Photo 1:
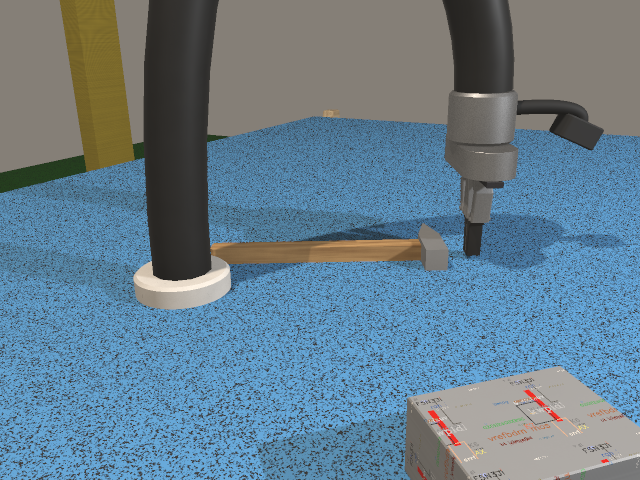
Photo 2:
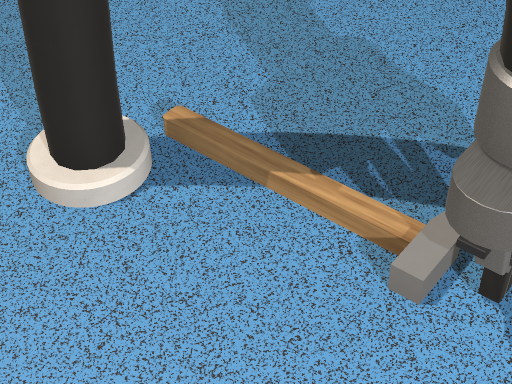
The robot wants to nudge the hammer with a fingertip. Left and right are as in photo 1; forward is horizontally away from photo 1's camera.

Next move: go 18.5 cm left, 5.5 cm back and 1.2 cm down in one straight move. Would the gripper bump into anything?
Yes.
